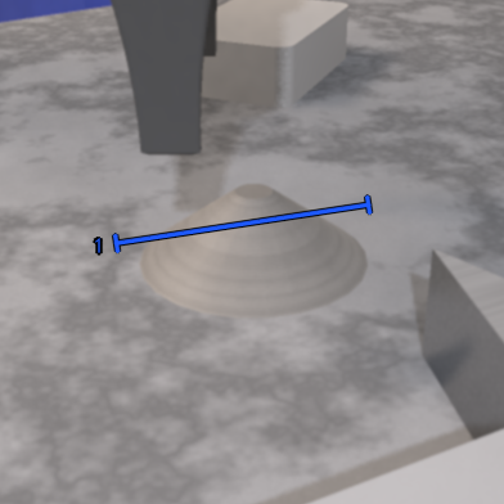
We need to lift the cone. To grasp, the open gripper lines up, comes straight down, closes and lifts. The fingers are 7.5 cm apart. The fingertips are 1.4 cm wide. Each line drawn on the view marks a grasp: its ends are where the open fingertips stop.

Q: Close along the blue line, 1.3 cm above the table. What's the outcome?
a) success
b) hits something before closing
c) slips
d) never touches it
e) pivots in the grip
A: c
